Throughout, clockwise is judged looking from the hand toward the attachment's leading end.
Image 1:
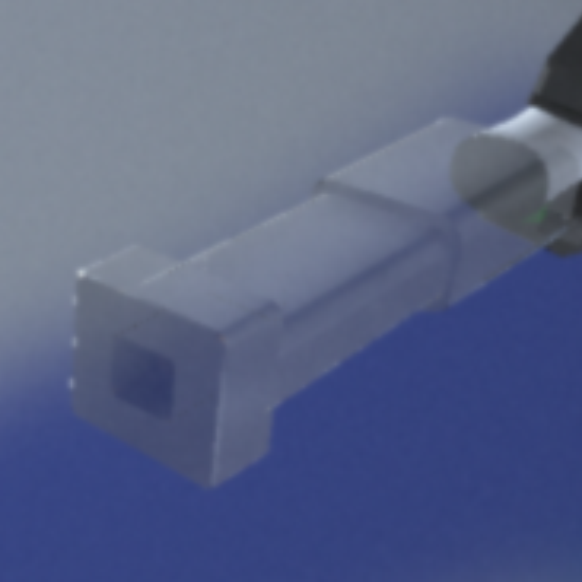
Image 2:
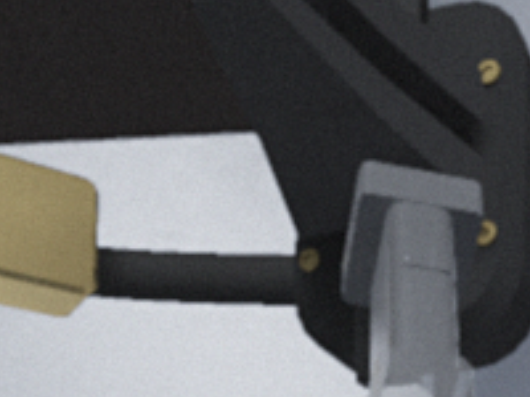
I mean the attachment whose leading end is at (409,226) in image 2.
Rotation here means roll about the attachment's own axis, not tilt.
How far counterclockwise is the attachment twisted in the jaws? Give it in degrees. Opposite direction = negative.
-11
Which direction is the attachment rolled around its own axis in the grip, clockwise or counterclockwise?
clockwise
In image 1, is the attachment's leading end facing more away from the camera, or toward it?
toward
